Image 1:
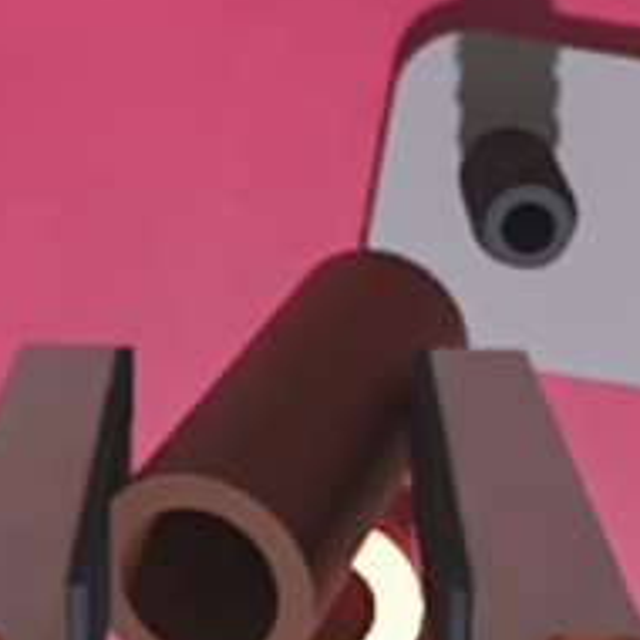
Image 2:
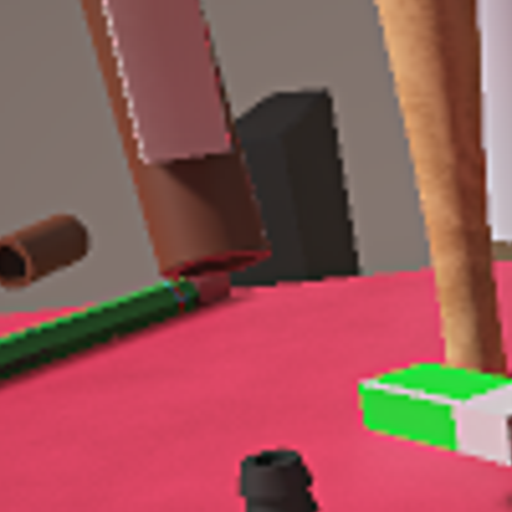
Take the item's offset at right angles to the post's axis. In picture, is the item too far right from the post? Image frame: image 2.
No

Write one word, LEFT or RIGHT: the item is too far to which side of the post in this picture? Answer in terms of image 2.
LEFT

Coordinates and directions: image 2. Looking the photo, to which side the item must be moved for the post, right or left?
Right

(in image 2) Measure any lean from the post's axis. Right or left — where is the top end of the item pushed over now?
It is pushed over to the left.

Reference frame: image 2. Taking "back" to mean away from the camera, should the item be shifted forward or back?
forward

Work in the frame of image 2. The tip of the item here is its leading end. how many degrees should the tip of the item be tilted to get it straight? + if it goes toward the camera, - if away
-19°

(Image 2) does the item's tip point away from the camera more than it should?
no
